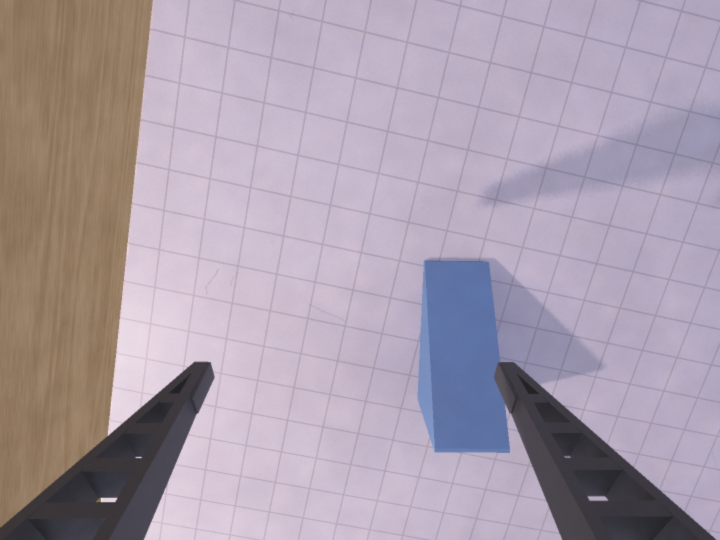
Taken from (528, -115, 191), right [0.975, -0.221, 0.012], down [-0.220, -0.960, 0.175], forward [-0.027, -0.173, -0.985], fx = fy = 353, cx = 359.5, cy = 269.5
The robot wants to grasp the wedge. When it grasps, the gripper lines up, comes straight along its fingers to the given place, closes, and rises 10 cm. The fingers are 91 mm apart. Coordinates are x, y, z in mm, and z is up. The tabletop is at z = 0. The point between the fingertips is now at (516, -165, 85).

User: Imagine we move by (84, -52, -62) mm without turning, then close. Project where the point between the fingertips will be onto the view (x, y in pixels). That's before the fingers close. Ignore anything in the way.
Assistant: (537, 372)

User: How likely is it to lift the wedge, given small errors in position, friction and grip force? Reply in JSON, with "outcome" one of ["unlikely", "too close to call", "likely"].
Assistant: {"outcome": "unlikely"}
